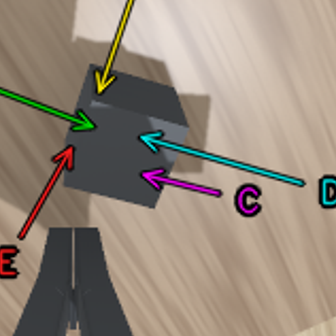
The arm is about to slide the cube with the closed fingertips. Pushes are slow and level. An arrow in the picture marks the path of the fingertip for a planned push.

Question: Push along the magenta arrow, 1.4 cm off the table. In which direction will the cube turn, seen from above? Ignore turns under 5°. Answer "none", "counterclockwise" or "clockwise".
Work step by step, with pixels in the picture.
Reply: The push goes from (218, 193) to (144, 174).
In the picture, it goes mostly left.
The center of mass is at (121, 134). Projected to the push's height, it's at (122, 139).
The push's line passes below the center of mass.
Pushing left, below the center of mass, turns it clockwise.
Answer: clockwise
